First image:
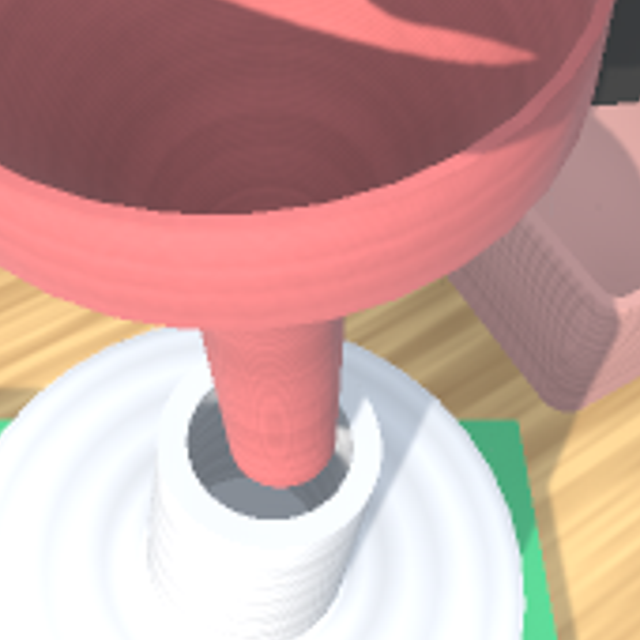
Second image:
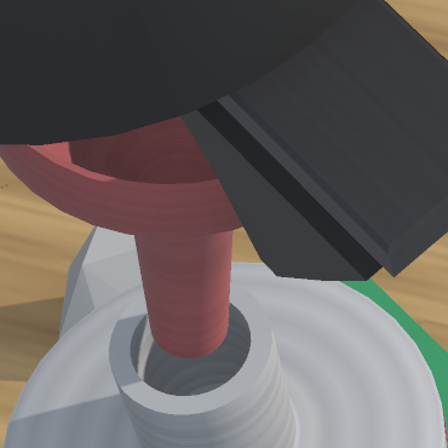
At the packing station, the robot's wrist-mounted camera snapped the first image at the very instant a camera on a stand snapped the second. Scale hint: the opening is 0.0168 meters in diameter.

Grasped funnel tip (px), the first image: (282, 435)
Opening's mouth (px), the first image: (270, 440)
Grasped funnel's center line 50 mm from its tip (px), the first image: (256, 129)
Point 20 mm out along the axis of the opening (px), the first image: (294, 331)
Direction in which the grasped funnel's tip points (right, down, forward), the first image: [-0.02, 0.63, 0.77]
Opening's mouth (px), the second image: (190, 344)
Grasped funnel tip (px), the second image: (189, 324)
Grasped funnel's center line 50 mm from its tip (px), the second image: (177, 125)
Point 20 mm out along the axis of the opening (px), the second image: (164, 263)
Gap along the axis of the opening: 3.0 mm
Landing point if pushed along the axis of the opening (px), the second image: (192, 336)
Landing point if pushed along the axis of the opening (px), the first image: (279, 450)
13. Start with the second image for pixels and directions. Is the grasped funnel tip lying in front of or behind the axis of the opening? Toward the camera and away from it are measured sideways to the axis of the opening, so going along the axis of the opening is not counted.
Behind
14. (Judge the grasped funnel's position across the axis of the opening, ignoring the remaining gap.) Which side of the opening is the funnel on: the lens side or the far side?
the far side
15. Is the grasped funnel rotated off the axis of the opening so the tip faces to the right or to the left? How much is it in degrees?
Left, 7°
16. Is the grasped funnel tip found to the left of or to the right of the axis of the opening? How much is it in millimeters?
Right, 0.6 mm
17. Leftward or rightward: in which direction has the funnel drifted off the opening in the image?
Rightward
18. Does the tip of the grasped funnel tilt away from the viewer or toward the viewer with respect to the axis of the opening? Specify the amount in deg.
Away, 7°
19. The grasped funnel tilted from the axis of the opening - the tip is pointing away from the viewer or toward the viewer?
Away
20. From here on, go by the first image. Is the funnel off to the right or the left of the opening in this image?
The right
